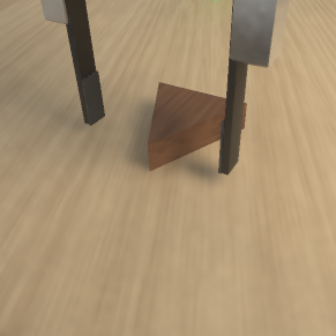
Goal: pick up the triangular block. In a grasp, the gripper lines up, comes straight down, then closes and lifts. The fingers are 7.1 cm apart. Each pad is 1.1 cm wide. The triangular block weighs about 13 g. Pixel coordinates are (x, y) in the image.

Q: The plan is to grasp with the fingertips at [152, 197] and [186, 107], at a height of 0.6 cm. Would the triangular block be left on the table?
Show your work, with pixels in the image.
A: Way in: a finger hits the triangular block at [177, 90].
Answer: Yes.
